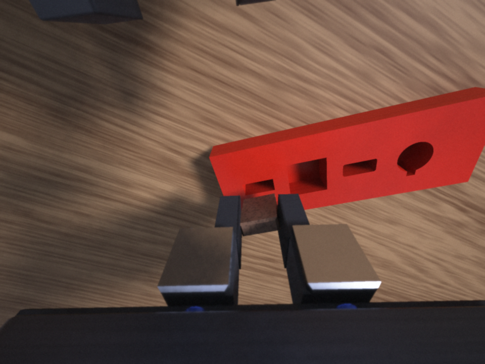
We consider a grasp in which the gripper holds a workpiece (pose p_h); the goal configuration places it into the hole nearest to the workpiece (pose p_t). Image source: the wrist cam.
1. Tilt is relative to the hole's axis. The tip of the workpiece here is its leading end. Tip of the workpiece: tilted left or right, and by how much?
Right by 4°
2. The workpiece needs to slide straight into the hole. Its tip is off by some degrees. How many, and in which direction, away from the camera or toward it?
12 degrees, away from the camera.
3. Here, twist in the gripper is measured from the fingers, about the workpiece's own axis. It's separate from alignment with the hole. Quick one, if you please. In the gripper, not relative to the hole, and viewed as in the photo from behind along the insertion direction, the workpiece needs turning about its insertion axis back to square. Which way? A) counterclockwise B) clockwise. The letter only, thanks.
B
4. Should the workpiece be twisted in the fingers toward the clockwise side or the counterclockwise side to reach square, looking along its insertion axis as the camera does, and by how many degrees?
the clockwise side, 13 degrees
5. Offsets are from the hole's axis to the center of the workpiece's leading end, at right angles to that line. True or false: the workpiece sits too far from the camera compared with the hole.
True
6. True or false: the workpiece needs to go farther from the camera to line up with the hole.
False
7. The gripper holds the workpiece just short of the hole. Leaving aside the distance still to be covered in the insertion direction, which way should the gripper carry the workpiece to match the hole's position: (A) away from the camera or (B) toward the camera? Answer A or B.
B
